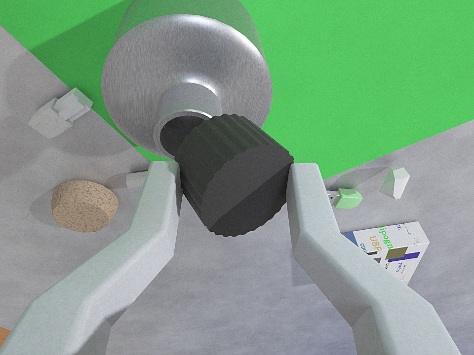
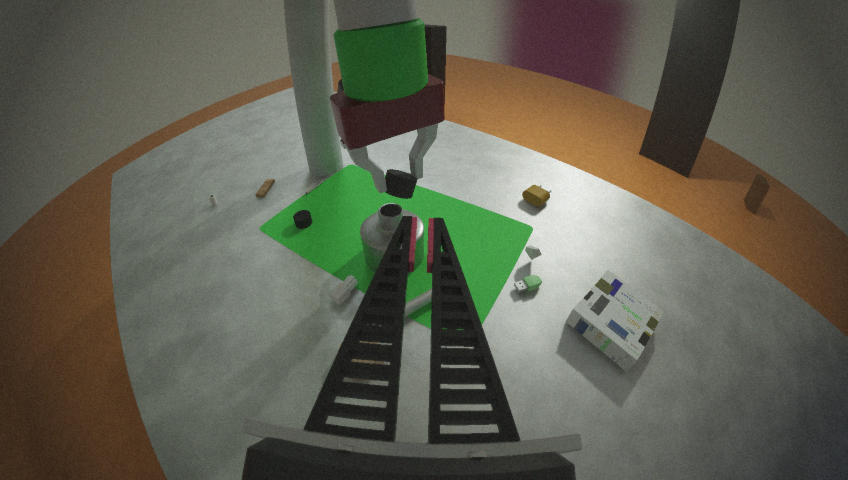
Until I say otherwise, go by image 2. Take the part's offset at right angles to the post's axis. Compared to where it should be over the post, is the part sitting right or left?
right
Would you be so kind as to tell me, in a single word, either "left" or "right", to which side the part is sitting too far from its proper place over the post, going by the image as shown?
right
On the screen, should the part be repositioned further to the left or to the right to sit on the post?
It should be repositioned further to the left.
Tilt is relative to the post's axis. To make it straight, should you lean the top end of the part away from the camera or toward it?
toward
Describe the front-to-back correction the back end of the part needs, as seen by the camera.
Leaning toward the camera
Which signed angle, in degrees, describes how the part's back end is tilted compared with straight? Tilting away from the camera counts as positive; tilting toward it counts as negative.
+17°
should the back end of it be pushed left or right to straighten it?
left
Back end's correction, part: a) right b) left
b
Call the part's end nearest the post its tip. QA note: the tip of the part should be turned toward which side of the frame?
Right
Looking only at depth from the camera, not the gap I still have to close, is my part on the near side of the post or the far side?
It's on the far side.
